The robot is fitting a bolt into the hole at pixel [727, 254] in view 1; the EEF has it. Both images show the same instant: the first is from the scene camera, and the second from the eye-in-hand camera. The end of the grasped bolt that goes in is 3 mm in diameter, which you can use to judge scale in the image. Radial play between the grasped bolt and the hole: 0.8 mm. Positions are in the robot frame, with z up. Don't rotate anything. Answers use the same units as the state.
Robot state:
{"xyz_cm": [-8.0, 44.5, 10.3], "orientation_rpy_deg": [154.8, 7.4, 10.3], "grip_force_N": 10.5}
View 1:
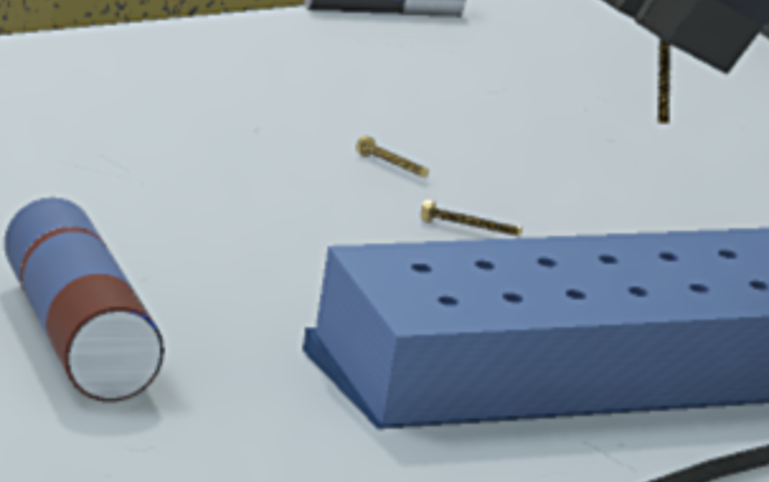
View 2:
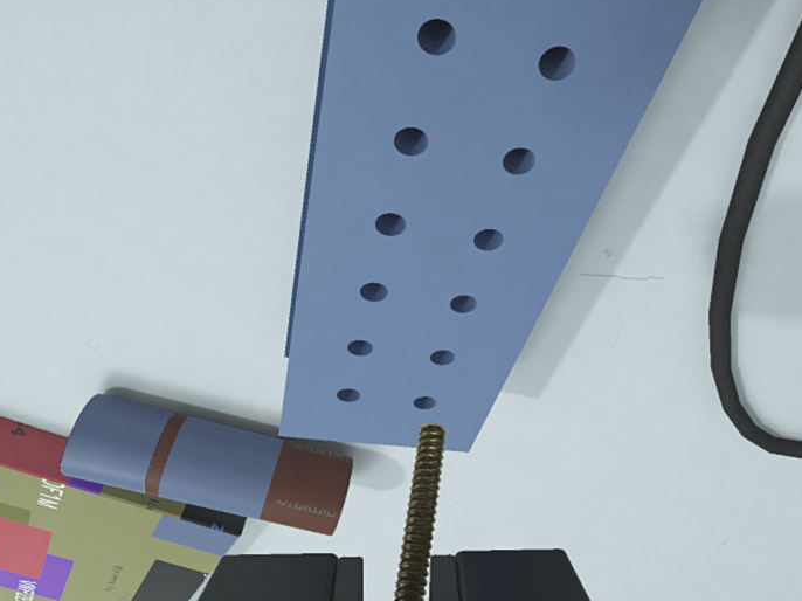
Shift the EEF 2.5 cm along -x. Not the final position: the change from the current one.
[-2.5, 0.0, 0.0]
